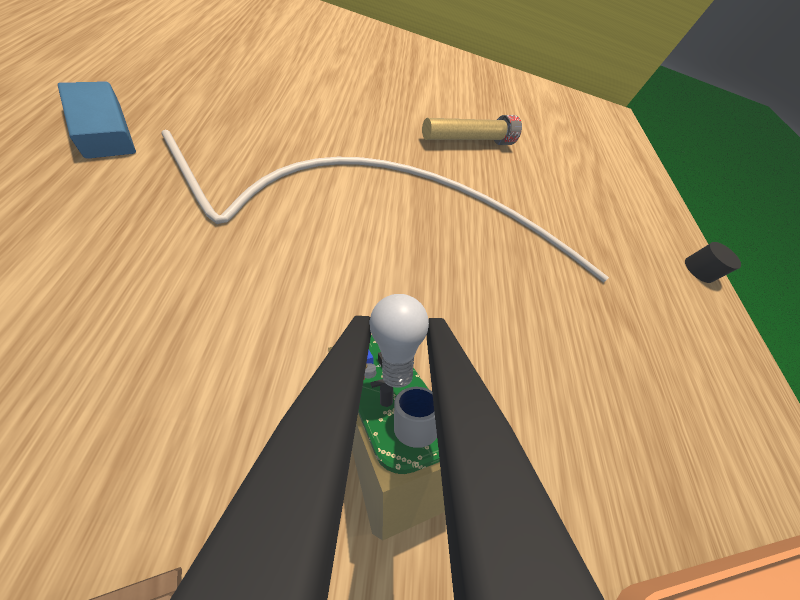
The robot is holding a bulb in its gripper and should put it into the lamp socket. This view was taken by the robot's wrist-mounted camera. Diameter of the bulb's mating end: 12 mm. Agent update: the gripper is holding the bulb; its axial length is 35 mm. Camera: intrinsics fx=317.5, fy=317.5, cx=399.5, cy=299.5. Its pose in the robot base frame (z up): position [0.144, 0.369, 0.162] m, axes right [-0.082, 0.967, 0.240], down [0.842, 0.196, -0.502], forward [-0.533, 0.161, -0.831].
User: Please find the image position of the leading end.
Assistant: (397, 377)
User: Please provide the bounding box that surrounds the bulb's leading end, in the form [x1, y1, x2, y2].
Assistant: [382, 367, 412, 388]
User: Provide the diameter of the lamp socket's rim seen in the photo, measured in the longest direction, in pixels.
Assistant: 38
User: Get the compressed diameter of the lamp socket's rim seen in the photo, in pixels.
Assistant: 28
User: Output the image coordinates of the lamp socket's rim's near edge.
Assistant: (417, 417)
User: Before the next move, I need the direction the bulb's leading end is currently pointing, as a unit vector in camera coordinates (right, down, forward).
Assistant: [-0.03, 0.87, 0.50]
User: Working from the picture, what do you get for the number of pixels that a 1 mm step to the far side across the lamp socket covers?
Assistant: 2.1
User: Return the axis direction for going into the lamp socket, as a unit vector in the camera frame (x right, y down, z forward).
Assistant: [-0.03, 0.89, 0.46]
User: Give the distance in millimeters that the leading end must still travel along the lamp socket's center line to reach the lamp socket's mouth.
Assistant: 1.3 mm
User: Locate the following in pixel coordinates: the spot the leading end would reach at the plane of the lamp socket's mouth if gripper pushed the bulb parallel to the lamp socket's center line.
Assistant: (397, 379)
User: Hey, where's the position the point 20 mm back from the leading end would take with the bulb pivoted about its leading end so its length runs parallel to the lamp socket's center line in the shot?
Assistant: (398, 333)
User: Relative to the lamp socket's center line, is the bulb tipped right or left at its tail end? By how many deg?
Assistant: 0 deg
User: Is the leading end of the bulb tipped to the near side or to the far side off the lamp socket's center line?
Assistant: far side
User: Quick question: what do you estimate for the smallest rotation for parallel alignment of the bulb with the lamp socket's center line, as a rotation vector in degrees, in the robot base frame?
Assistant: [0, -3, -1]
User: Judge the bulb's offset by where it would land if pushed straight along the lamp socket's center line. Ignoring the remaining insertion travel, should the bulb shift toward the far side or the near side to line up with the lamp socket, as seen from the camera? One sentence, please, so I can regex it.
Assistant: It should shift toward the near side.
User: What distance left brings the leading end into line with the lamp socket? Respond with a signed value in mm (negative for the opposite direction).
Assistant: -8.0
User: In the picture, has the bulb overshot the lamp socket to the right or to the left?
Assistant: It has overshot to the left.
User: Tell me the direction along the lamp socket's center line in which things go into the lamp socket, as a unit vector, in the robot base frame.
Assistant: [0.51, 0.22, -0.83]
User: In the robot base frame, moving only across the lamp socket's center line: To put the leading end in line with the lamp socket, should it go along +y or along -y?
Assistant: +y
